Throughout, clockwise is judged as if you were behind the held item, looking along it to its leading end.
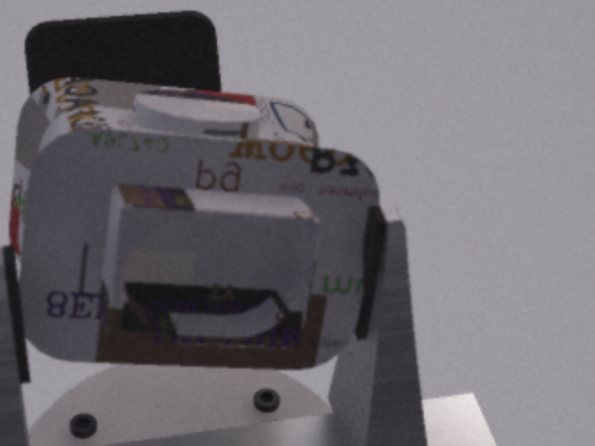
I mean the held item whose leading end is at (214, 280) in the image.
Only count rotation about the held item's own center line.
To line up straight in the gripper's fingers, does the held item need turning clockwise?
Yes
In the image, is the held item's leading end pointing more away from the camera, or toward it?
Toward
